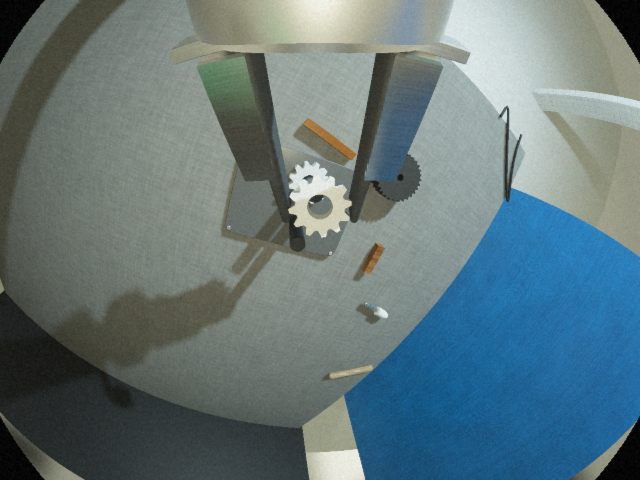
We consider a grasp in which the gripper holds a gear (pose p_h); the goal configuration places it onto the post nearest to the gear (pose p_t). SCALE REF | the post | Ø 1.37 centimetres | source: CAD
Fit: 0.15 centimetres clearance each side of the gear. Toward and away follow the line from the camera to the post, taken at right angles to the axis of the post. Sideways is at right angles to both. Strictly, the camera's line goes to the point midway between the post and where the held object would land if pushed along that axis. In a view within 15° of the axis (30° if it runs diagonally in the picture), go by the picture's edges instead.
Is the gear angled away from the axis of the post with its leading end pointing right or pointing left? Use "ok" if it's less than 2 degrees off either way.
Right

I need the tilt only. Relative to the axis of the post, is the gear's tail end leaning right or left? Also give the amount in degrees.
4 degrees left

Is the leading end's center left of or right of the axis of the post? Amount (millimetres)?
0.3 mm right

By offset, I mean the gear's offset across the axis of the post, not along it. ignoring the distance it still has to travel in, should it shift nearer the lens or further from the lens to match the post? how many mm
nearer the lens, 1.8 mm

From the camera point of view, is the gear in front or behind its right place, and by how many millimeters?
Behind, 1.8 mm

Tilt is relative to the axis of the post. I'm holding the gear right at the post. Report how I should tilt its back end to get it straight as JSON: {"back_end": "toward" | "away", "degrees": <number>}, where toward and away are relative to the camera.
{"back_end": "away", "degrees": 10}

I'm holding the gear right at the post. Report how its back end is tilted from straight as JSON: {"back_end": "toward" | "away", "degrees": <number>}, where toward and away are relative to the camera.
{"back_end": "toward", "degrees": 10}
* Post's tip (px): (315, 194)
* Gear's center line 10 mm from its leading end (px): (319, 205)
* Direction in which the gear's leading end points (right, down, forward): [0.00, -0.32, 0.95]

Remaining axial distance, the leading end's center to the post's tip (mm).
Hard to tell from this far: roughly 4 to 23 mm. A closer look would settle it.
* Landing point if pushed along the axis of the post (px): (316, 196)
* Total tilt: 11 degrees
